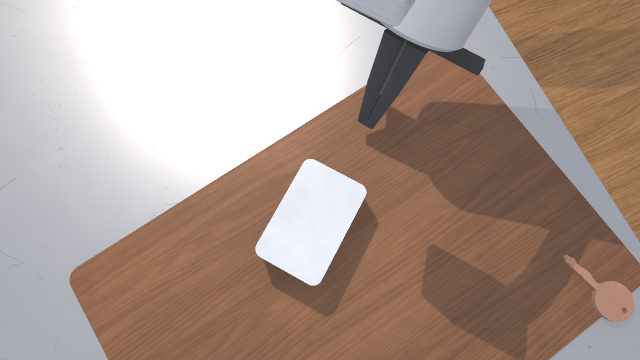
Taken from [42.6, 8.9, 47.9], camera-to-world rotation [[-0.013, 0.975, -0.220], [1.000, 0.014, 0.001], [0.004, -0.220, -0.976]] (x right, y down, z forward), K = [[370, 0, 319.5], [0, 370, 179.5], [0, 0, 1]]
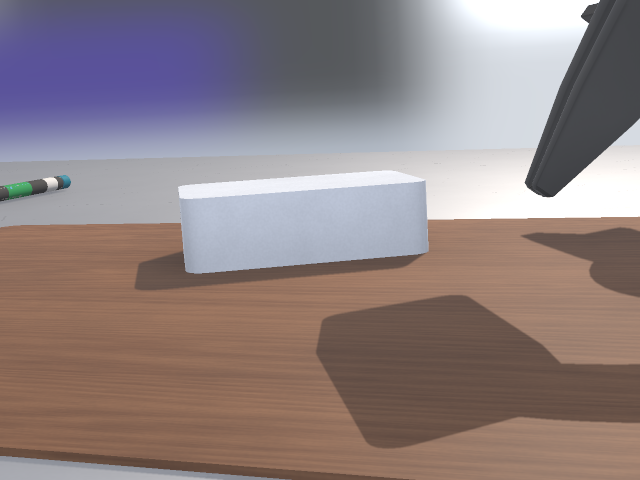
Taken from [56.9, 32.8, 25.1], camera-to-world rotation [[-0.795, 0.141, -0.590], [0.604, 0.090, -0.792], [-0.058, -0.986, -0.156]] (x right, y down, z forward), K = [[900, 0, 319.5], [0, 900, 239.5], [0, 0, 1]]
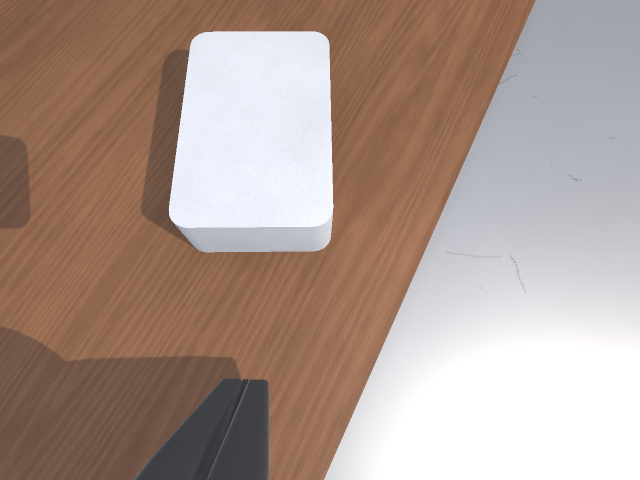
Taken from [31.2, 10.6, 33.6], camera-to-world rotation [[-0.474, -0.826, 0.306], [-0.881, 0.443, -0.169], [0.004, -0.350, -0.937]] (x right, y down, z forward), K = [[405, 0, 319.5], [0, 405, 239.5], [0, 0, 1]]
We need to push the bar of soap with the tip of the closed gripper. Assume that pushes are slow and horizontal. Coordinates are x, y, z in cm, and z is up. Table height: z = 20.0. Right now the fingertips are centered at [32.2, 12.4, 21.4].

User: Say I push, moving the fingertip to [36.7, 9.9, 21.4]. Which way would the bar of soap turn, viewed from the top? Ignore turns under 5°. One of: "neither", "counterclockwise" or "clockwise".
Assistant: neither

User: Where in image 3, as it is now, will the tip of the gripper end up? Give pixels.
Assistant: [256, 220]

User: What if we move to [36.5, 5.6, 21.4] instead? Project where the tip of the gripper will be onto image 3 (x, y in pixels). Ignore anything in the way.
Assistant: [371, 170]

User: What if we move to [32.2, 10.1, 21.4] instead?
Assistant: [317, 348]

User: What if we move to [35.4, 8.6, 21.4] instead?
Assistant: [310, 235]
